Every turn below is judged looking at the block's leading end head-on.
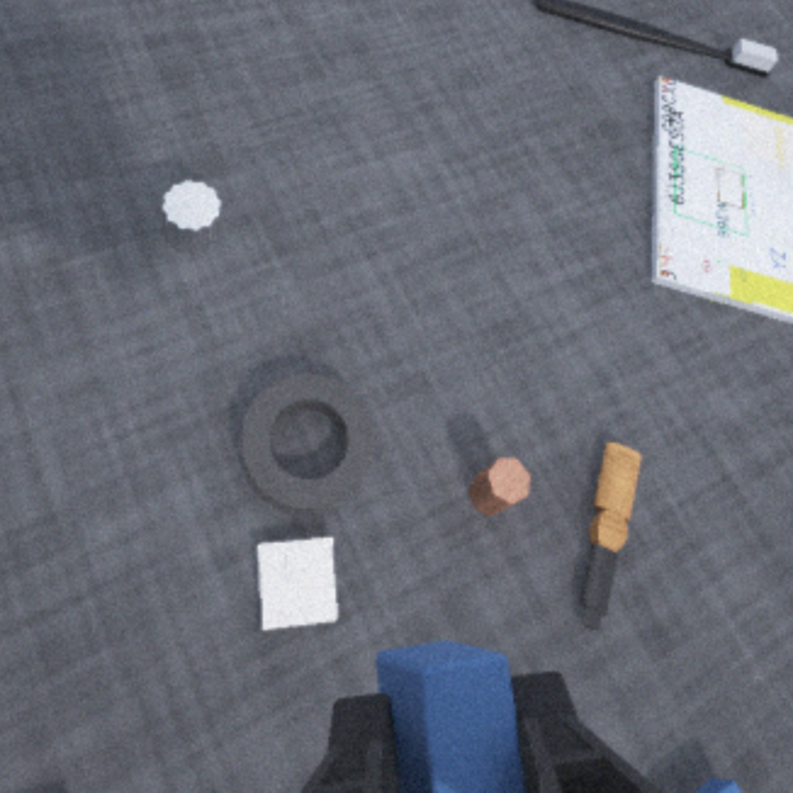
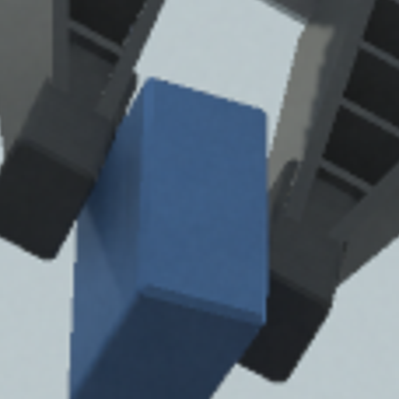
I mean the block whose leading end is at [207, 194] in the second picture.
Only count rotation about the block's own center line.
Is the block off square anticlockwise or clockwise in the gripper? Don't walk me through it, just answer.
Anticlockwise
